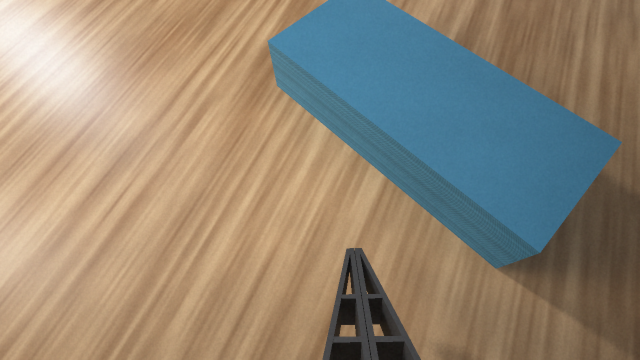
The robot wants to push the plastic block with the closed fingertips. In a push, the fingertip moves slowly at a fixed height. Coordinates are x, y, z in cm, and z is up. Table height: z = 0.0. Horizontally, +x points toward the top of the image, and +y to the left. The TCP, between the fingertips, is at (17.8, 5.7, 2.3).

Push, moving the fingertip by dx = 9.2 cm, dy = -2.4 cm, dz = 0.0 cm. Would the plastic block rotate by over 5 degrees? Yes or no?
Yes

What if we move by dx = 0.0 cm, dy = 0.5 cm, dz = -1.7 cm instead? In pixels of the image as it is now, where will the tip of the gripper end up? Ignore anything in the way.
(339, 265)

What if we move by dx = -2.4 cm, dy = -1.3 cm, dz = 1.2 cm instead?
(403, 326)

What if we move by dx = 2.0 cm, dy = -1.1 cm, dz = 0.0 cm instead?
(379, 206)

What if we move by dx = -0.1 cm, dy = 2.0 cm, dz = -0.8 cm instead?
(300, 262)

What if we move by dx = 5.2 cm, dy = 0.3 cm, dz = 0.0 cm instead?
(342, 137)
